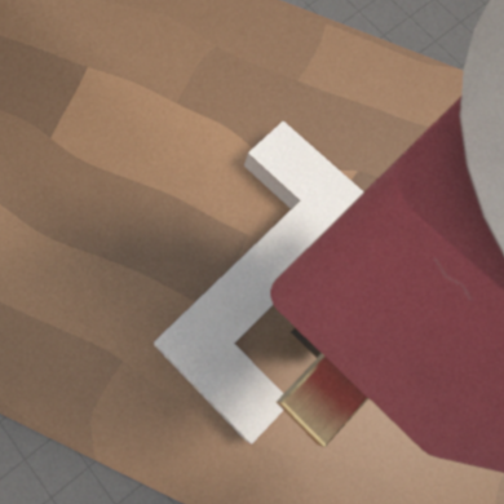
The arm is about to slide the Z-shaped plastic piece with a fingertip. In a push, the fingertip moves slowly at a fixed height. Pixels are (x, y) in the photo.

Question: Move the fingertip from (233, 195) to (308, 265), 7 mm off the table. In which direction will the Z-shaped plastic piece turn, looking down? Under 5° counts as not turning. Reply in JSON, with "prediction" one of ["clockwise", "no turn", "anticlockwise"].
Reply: {"prediction": "clockwise"}
